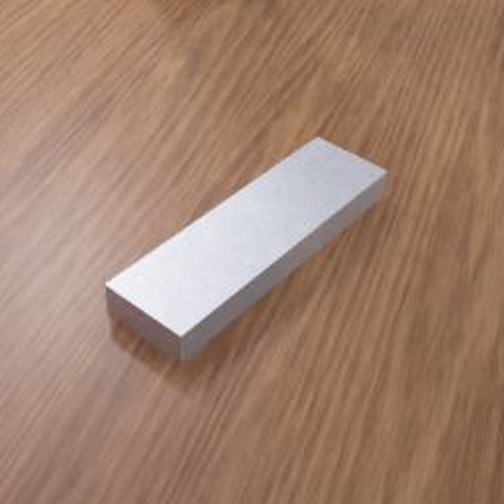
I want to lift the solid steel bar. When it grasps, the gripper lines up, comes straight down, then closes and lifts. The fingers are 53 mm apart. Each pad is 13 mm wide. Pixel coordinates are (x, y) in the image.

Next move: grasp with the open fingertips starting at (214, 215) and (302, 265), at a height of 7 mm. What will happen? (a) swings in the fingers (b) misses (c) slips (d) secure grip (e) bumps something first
d
